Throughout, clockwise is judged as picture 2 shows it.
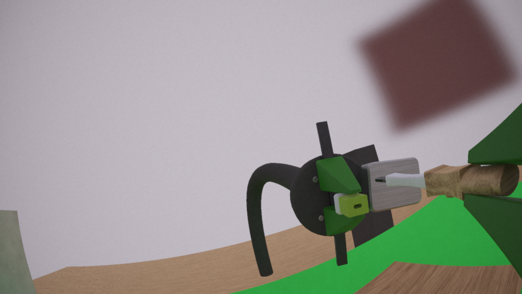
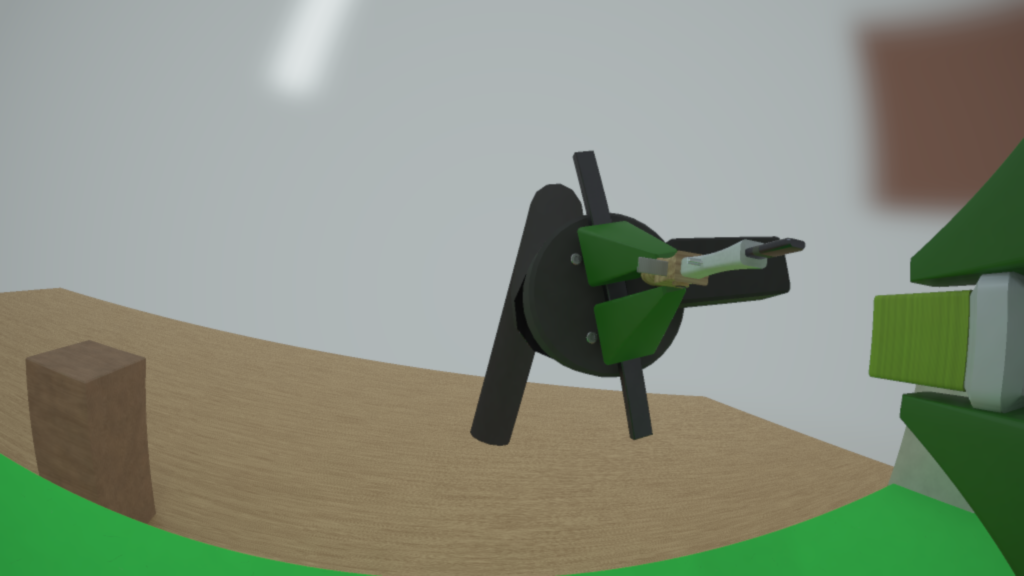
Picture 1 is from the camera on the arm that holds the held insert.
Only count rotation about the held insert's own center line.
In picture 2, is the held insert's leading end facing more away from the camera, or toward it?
toward
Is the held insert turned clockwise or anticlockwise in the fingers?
clockwise
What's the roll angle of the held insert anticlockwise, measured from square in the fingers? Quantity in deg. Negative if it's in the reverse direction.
-18
